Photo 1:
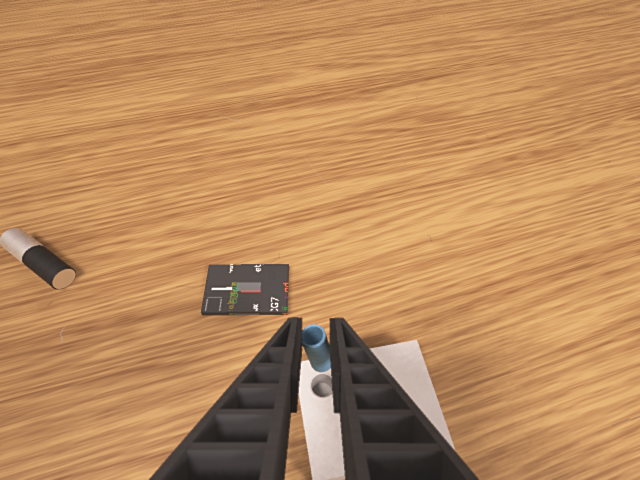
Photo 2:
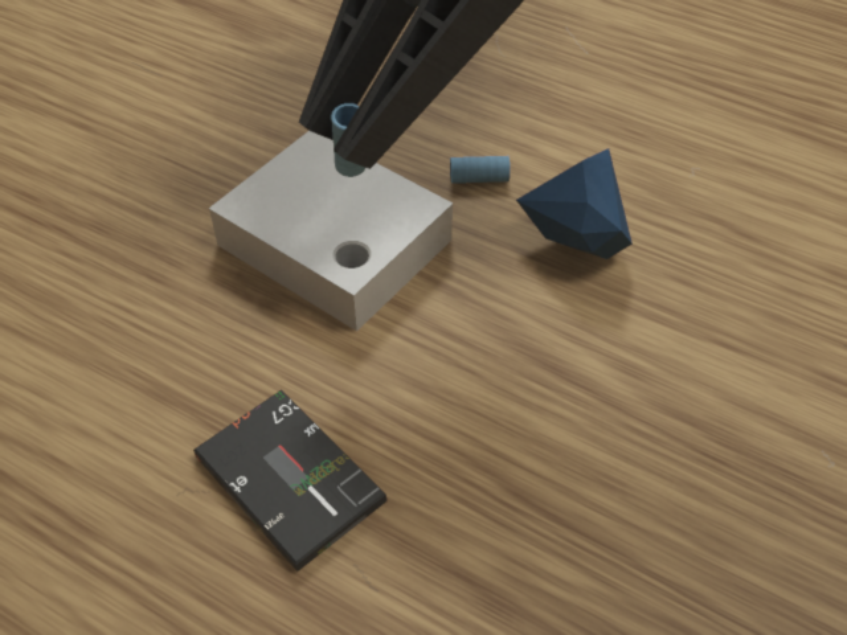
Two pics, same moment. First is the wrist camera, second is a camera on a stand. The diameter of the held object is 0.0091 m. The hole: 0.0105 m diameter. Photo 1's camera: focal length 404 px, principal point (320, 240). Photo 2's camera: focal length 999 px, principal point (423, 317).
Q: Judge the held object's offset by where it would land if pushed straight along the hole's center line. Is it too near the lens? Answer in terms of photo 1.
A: Yes
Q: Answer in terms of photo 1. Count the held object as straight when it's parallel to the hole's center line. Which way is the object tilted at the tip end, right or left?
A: Right
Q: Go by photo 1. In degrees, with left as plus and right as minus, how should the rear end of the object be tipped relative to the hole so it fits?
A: -10°
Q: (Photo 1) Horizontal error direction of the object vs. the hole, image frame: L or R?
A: L
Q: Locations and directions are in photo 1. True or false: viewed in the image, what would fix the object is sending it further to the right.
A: True
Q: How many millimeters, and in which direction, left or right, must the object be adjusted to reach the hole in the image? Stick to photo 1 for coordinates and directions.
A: 1 mm, right
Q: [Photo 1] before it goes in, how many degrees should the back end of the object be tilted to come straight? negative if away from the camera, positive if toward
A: +5°
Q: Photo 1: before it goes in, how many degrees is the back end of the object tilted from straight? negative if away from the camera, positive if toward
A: -5°
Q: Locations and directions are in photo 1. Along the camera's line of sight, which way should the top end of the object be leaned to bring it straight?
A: Toward the camera
